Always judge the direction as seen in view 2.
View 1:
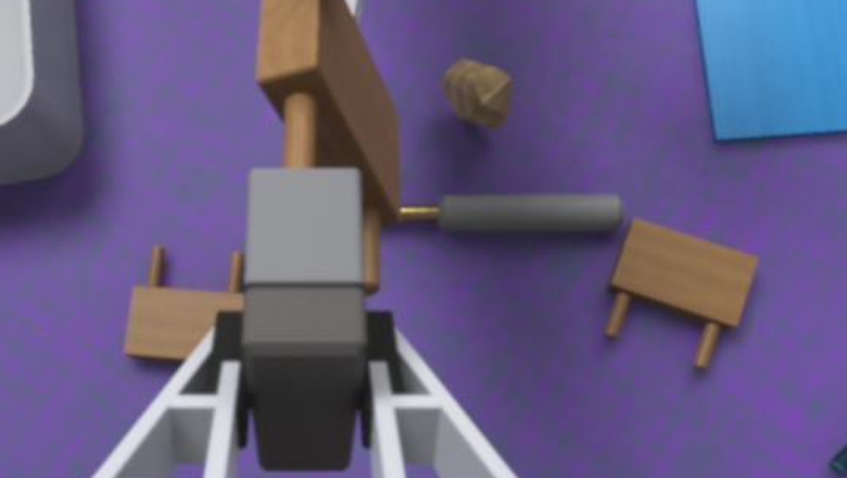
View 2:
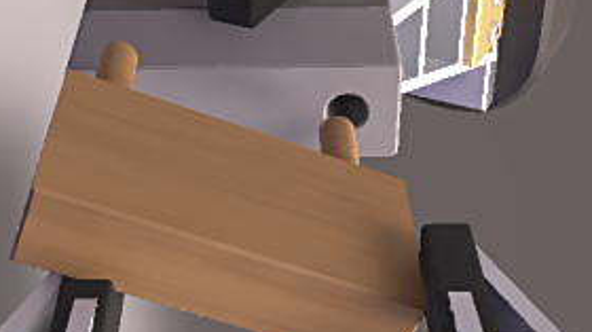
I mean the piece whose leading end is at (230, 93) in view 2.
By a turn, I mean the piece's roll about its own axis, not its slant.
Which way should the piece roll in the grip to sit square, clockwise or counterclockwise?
Counterclockwise
